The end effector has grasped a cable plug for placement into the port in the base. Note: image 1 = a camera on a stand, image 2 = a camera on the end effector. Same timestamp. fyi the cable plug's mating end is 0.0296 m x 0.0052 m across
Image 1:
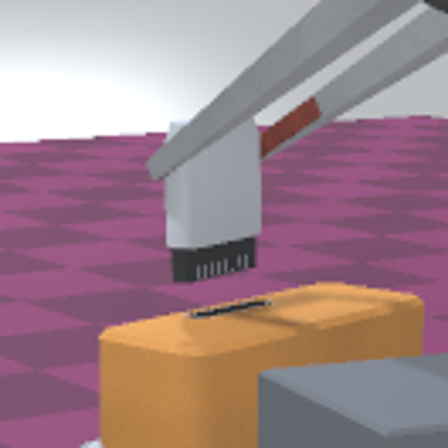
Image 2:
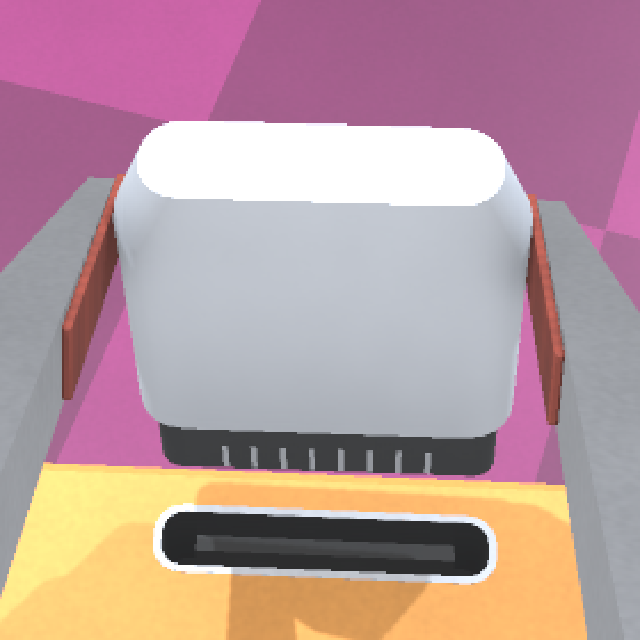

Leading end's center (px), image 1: (215, 274)
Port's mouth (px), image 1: (230, 309)
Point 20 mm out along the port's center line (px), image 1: (230, 232)
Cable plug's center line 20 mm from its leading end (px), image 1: (213, 197)
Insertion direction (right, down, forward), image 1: [-0.01, 0.96, 0.29]
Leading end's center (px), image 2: (328, 447)
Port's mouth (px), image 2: (325, 543)
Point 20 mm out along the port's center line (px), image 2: (330, 428)
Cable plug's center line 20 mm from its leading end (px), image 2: (324, 319)
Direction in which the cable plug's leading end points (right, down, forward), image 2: [0.02, 0.60, 0.80]
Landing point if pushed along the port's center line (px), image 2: (326, 495)
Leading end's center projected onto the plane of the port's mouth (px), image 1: (215, 306)

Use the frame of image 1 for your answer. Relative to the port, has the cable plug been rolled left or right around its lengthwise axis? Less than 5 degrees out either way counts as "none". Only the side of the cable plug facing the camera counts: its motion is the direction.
none

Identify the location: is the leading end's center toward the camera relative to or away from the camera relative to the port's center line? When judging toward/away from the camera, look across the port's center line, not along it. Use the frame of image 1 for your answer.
Away

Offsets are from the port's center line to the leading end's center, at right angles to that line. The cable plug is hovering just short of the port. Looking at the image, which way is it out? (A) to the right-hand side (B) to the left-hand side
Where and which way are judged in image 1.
B

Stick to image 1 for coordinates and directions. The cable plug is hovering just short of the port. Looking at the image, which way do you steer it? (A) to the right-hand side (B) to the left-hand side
A

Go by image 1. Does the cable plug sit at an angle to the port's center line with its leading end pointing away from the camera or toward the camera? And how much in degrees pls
2 degrees away

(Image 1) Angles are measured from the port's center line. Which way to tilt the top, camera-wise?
Away from the camera.
